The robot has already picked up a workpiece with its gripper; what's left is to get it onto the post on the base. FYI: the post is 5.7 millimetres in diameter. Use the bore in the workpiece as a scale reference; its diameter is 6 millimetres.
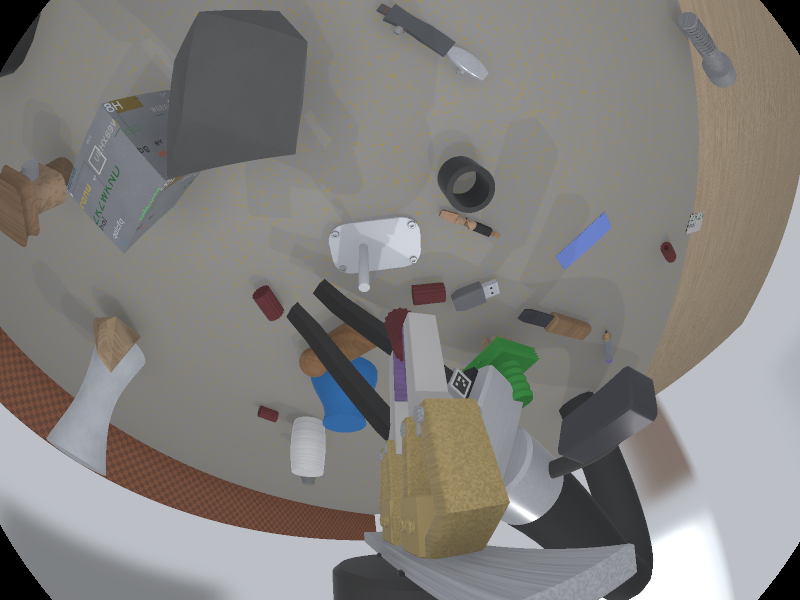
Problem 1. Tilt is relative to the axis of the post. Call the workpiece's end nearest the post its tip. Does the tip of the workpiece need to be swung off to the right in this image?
Yes.
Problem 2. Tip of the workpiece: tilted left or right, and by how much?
Left by 7°
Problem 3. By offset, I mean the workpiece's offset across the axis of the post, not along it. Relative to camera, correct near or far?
Near
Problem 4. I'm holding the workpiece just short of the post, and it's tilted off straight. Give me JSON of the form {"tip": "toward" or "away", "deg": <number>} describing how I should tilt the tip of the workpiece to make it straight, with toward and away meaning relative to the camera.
{"tip": "toward", "deg": 12}
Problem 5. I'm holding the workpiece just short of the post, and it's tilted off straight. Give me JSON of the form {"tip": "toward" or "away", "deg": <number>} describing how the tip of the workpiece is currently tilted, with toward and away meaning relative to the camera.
{"tip": "away", "deg": 12}
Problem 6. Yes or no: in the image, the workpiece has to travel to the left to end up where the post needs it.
Yes
